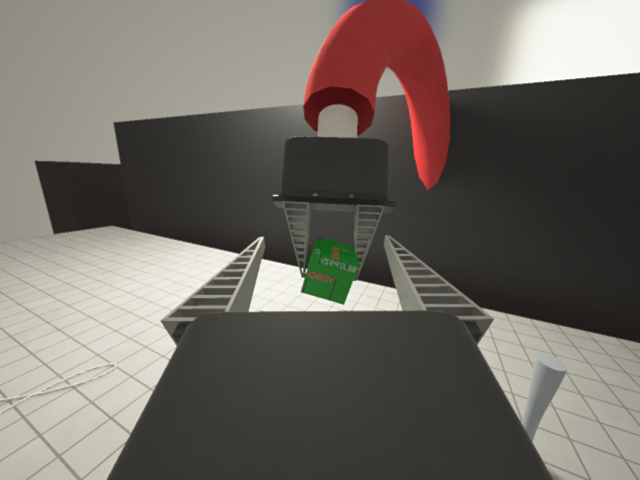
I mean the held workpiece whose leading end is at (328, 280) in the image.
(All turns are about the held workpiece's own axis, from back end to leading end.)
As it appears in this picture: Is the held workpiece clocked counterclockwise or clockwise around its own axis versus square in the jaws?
Clockwise
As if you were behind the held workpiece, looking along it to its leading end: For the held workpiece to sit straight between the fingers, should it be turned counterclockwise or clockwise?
Clockwise
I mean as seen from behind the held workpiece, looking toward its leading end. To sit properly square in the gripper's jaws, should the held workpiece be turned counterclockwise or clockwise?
Clockwise
